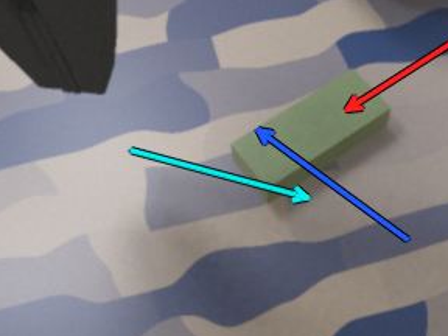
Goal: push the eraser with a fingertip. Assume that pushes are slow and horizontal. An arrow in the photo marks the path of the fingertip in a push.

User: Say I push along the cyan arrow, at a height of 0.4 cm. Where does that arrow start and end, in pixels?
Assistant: From (131, 150) to (307, 197)

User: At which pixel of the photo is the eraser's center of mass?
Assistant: (311, 134)

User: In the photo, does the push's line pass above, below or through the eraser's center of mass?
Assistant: Below it

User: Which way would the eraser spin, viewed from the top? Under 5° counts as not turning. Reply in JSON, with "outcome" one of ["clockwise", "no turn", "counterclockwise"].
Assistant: {"outcome": "counterclockwise"}
